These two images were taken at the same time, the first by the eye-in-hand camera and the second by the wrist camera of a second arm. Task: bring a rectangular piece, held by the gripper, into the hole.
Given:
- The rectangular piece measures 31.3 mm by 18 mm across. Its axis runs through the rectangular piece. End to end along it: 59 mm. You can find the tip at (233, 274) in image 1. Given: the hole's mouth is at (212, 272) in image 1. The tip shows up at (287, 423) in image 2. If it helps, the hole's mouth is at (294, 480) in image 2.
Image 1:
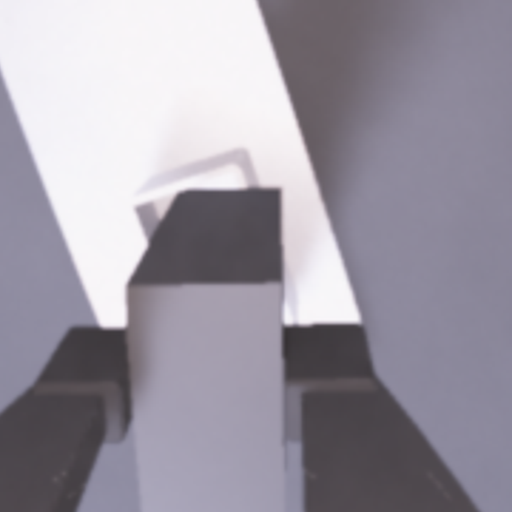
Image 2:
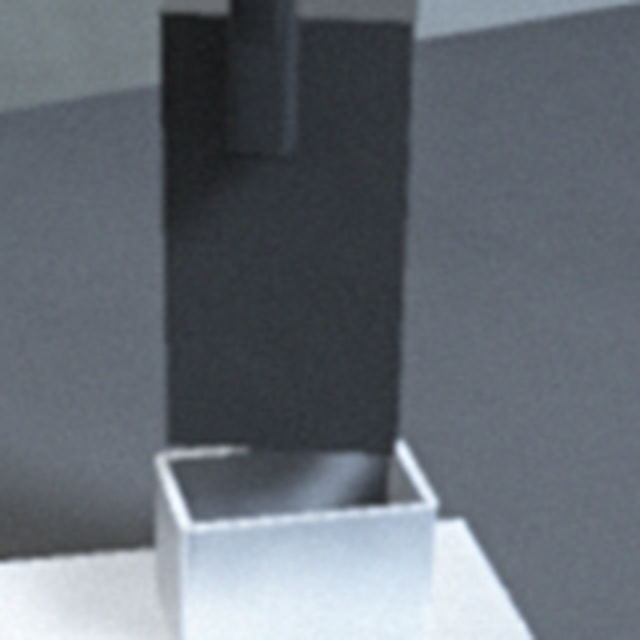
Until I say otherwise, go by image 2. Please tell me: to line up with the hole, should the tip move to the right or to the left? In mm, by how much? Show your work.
Tip at (287, 423), hole at (294, 480)
Gap along the axis ≈ 6.5 mm
Pushed straight in, it lands at (286, 465)
Its miss has a component of 8.5 px to the left
Scale that way ≈ 7.18 px/mm
Offset = 8.5 / 7.18 = 1.2 mm
Answer: right, 1.2 mm
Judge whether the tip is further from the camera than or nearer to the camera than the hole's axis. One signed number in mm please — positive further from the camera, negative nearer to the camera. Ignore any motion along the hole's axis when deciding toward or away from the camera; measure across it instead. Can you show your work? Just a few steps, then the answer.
Image 2: tip at (287, 423), hole at (294, 480)
Image 1: tip at (233, 274), hole at (212, 272)
Let g be the gap along the axis, d the offset away from image 2's camera, and s the offset to the right in image 2
s ≈ -1.2 mm
In image 2 it looks 7.9 mm out along the axis: 0.88 g + 0.47 d = 7.9
In image 1 it looks 3.6 mm across the axis (right is positive): 0.9 d + 0.43 s = 3.6
Solving: g = 6.5 mm, d = 4.6 mm
Answer: +4.6
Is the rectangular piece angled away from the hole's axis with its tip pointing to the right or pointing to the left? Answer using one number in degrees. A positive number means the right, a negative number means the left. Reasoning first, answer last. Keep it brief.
Tip at (287, 423)
30 mm back along its center line: (289, 215)
If it were straight, that would be at (291, 218)
The difference has a component of 2.3 px to the left
At about 7.6 px/mm, that's 2.3 / 7.6 = 0.3 mm
Its rear end leans asin(0.3 / 30) = 1° that way, so its tip points to the right
Answer: +1
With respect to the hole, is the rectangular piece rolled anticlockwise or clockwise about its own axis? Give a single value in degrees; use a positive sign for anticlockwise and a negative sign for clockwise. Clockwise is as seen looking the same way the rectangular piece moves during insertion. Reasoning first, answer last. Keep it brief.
Across its tip, its midline runs from (174, 418) to (400, 428)
Matched to the hole, that would run from (175, 432) to (396, 414)
So it's rolled about 17° clockwise
Answer: -17
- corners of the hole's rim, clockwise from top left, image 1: (131, 205), (233, 172), (290, 337), (192, 366)
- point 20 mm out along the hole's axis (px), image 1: (199, 307)
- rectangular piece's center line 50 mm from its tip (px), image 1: (212, 383)
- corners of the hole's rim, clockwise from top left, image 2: (164, 458), (390, 438), (427, 503), (190, 525)
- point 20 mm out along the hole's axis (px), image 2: (297, 348)
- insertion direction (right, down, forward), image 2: [-0.04, 0.84, 0.54]
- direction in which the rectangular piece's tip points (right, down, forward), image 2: [-0.03, 0.86, 0.52]
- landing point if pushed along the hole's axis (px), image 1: (236, 264)
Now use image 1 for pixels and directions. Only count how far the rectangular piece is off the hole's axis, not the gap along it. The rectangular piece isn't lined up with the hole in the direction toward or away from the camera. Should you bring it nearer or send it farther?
Farther
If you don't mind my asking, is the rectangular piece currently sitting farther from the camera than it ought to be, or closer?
closer
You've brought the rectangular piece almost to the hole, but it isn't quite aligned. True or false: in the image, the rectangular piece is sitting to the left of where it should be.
False
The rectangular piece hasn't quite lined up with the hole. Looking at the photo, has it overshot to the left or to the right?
It has overshot to the right.
